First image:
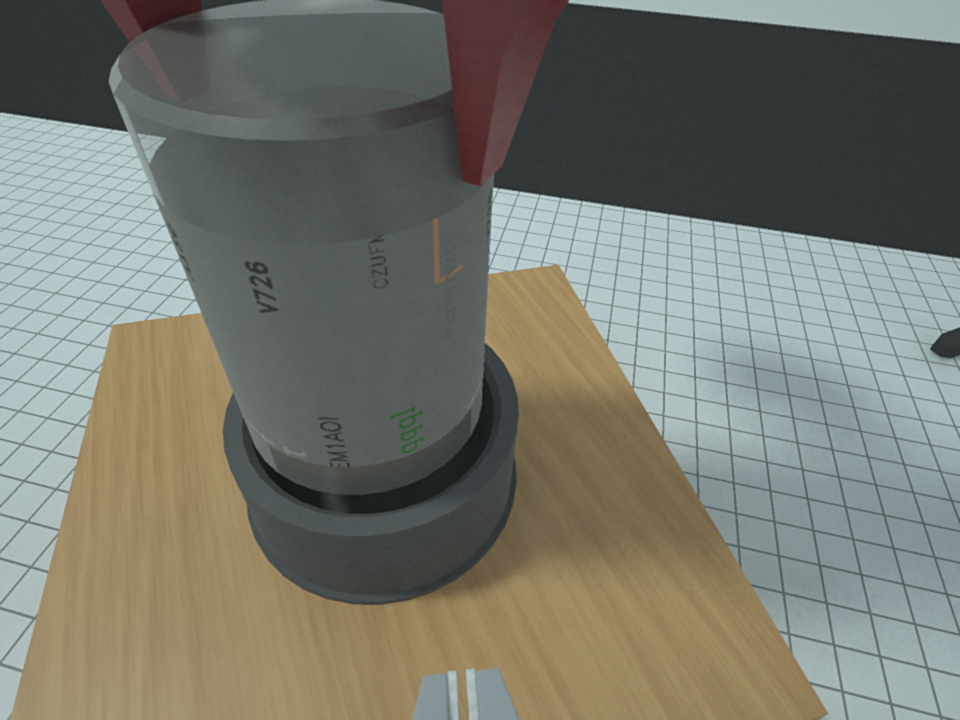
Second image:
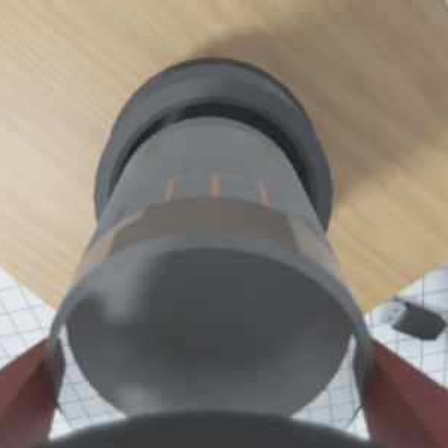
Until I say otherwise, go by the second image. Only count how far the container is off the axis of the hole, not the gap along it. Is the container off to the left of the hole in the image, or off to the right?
It's off to the left.
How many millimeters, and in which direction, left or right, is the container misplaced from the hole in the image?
1.4 mm, left
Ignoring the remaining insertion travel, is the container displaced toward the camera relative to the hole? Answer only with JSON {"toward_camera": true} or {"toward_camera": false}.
{"toward_camera": false}
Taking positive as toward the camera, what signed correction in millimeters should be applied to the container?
+0.9 mm
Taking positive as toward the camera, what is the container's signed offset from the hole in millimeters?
-0.9 mm
